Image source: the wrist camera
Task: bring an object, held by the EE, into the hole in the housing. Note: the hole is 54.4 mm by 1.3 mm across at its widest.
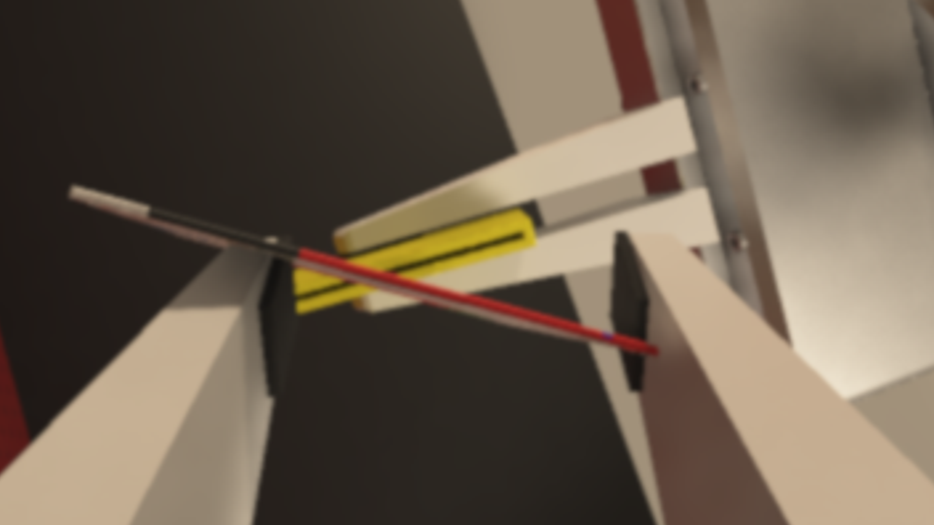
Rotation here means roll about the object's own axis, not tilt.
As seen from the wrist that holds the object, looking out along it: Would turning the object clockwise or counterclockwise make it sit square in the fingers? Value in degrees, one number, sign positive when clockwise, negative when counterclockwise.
-16
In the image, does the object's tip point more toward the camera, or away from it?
Away
